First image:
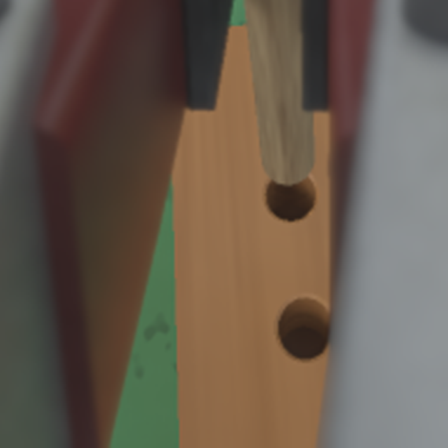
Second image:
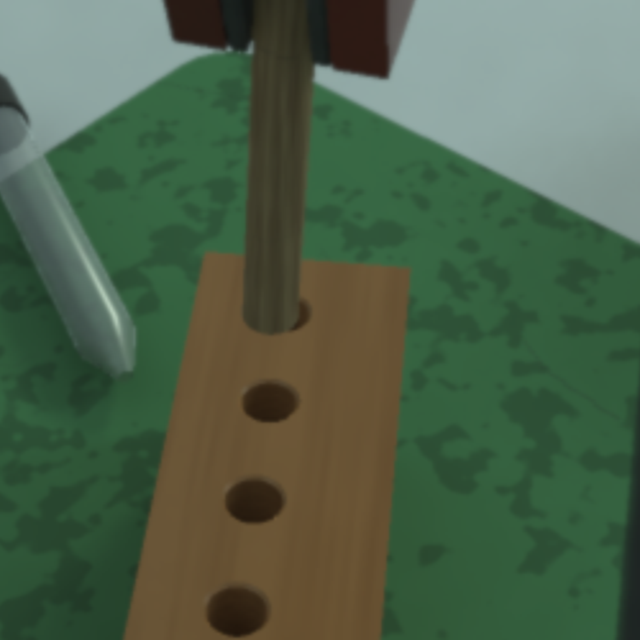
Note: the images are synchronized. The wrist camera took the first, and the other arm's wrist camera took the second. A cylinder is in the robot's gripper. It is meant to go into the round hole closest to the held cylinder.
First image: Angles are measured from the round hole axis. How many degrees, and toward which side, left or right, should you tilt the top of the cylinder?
2 degrees, right
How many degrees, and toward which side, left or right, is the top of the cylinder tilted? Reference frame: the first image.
2 degrees, left
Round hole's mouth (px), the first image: x=290, y=193
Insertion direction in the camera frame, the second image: [0.05, 0.74, 0.67]
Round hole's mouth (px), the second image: x=253, y=499
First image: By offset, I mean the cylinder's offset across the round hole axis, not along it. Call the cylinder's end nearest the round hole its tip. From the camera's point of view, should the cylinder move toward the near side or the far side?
Toward the far side.
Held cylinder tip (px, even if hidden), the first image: x=288, y=160
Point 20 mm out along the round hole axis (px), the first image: x=291, y=126
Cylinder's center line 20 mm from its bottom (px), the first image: x=281, y=66
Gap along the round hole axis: 23.3 mm
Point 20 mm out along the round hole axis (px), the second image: x=254, y=374
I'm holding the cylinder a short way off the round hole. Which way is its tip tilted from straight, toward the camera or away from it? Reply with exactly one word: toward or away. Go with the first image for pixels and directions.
toward
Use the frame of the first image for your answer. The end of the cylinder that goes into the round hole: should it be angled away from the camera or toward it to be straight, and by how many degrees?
Away from the camera, 2°
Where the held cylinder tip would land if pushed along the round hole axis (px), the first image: x=287, y=236
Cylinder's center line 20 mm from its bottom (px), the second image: x=277, y=177
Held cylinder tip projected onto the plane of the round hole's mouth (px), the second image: x=267, y=465
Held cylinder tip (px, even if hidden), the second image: x=269, y=318
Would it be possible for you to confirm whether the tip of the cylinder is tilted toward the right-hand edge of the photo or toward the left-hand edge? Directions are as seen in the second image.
It is tilted toward the left-hand edge.
